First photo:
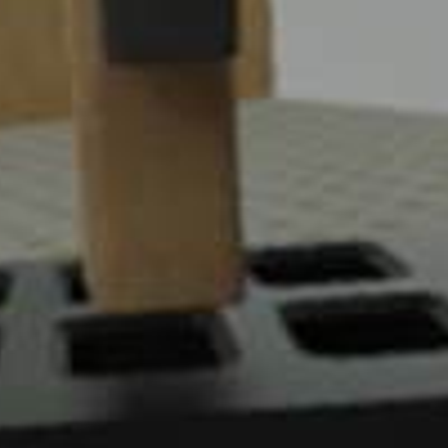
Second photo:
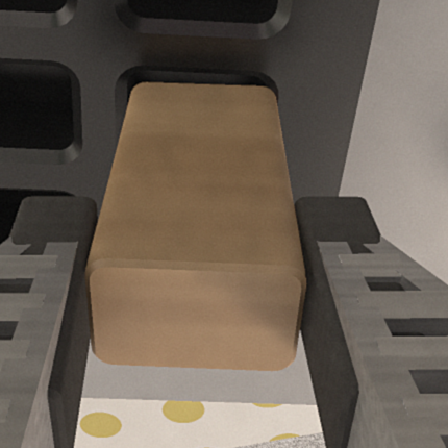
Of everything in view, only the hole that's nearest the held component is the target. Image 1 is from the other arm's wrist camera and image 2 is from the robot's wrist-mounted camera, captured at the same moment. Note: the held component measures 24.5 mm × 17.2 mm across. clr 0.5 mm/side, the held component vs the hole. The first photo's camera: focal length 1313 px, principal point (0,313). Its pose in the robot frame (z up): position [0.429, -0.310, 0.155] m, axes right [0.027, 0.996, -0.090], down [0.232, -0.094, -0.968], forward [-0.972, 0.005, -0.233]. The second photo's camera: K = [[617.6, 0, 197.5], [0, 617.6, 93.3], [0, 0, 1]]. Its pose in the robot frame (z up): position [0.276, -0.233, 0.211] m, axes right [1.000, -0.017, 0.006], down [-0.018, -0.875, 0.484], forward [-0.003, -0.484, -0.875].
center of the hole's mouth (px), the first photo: (140,339)
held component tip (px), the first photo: (161,292)
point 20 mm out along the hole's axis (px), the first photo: (129,177)
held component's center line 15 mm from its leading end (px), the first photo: (153,167)
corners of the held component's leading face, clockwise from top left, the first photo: (90,280), (214,270), (244,305), (101,317)
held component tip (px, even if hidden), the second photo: (202,126)
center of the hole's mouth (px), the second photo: (195,121)
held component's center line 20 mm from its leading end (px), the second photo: (199,198)
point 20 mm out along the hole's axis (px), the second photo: (195,188)
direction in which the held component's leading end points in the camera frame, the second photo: [0.03, -0.48, 0.88]
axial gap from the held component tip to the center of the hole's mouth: 6.0 mm
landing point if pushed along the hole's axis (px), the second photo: (202,108)
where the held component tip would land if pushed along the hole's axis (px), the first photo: (164,340)
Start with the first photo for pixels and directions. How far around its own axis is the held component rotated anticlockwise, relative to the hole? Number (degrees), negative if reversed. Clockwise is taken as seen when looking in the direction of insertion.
2
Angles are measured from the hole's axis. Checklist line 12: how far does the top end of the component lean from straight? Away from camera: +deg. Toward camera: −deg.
2°
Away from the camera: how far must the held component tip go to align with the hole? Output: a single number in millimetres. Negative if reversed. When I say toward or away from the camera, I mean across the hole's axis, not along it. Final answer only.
1.0
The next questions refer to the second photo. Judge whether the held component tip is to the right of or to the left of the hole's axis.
right
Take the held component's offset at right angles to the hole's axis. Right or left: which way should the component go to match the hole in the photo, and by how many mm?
Left, 1.3 mm
